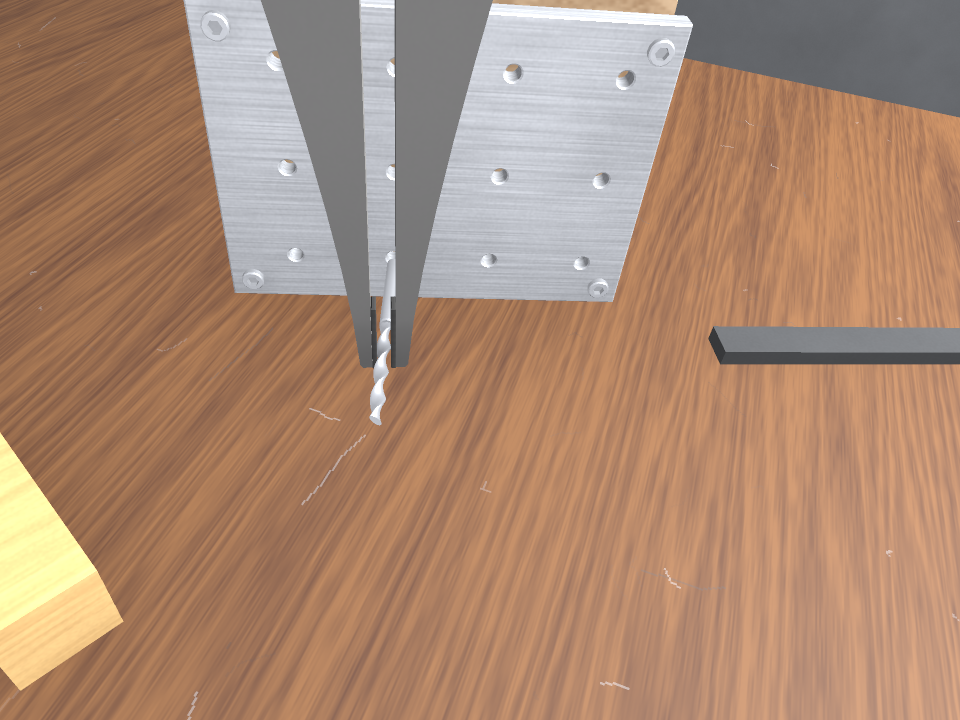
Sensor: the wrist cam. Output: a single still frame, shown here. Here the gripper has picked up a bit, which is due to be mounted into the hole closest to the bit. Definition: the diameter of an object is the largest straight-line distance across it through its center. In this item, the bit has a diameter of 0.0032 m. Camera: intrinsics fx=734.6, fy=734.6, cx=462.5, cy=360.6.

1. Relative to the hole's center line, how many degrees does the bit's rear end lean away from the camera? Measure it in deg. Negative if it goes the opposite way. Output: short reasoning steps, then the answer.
Leading end at (393, 263)
50 mm back along its center line: (376, 408)
If it were straight, that would be at (391, 416)
The difference has a component of 8.0 px toward the camera
At about 3.37 px/mm, that's 8.0 / 3.37 = 2.4 mm
Its rear end leans asin(2.4 / 50) = 3° that way, so its leading end points away from the camera
So: -3
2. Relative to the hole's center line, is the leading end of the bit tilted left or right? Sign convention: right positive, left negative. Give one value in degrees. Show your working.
Leading end at (393, 263)
50 mm back along its center line: (376, 408)
If it were straight, that would be at (391, 416)
The difference has a component of 15.0 px left
At about 5.11 px/mm, that's 15.0 / 5.11 = 2.9 mm
Its rear end leans asin(2.9 / 50) = 3° that way, so its leading end points right
So: 3
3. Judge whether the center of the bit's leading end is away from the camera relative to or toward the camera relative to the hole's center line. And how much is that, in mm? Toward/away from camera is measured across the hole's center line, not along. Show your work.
Leading end at (393, 263), hole at (393, 257)
Gap along the axis ≈ 4.1 mm
Pushed straight in, it lands at (393, 253)
Its miss has a component of 4.2 px toward the camera
Scale that way ≈ 3.24 px/mm
Offset = 4.2 / 3.24 = 1.3 mm
So: Toward, 1.3 mm
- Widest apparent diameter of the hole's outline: 14 px
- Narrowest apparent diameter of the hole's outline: 11 px
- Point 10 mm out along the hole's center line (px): (393, 282)
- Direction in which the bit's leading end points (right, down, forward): [0.00, -0.67, 0.75]
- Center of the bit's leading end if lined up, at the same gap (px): (393, 267)
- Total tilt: 4 degrees
